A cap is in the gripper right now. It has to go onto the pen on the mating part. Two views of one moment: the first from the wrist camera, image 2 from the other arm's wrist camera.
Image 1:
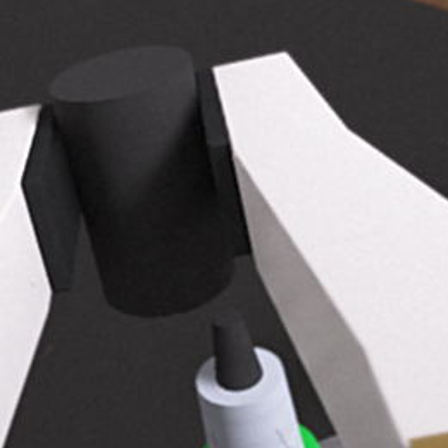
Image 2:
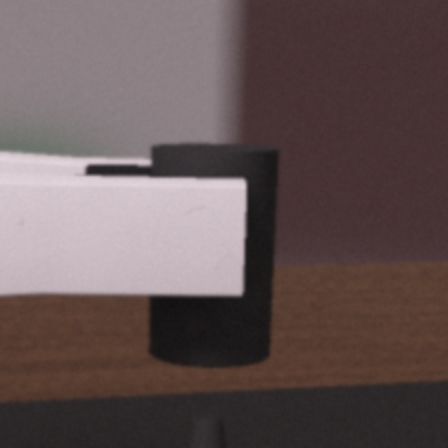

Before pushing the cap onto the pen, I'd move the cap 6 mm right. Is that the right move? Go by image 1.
Yes. It's already straight, so go ahead.

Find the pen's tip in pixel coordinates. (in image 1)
(226, 317)

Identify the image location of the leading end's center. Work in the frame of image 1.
(169, 277)

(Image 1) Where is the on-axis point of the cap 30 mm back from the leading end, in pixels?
(119, 72)

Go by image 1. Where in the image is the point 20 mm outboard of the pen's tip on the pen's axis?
(197, 188)

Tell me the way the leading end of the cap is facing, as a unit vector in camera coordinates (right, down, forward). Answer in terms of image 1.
[0.22, 0.93, 0.29]

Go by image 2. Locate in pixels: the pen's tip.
(209, 416)

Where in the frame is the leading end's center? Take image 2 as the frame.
(209, 354)

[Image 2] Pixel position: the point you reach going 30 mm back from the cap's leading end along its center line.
(215, 147)

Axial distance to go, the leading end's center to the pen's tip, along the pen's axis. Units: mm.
8 mm

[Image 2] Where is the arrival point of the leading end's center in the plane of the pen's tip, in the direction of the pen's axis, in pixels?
(207, 405)

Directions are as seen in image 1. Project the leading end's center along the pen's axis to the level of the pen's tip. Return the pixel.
(181, 326)
